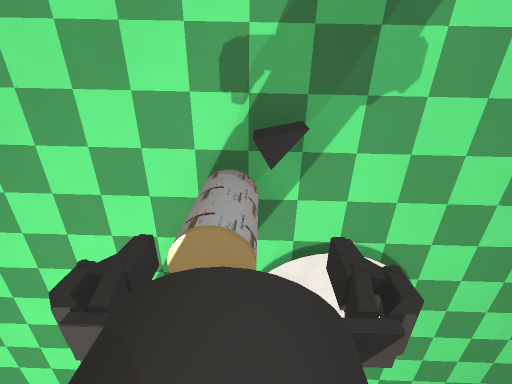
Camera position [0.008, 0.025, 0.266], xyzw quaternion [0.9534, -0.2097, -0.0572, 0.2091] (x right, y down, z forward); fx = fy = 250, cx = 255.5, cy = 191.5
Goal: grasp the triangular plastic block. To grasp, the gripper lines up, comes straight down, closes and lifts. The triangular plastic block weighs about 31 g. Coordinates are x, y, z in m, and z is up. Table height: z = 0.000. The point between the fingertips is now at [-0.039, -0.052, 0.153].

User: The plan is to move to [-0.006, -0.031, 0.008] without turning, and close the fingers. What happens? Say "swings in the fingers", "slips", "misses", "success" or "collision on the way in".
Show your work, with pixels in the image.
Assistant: Open fingertips: [225, 135] and [318, 136]
Their height above the table: 0.008 m
Way in: clear.
The fingers overlap it by 0.034 m from their tips.
Width at the pads: 0.040 m
Once gripped, the pads press on it about 10° from head-on.
Weight: about 31 g
Center of mass: [276, 141], 0.004 m horizontally from the middle of where it's gripped
The pads can hold that.
Answer: success

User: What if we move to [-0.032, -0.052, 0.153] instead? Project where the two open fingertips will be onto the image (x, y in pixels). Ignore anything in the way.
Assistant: [167, 246] and [340, 249]

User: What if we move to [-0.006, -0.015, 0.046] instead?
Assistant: [210, 128] and [321, 129]

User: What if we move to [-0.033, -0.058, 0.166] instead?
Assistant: [164, 271] and [349, 275]

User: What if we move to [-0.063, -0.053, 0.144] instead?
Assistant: [132, 255] and [287, 257]
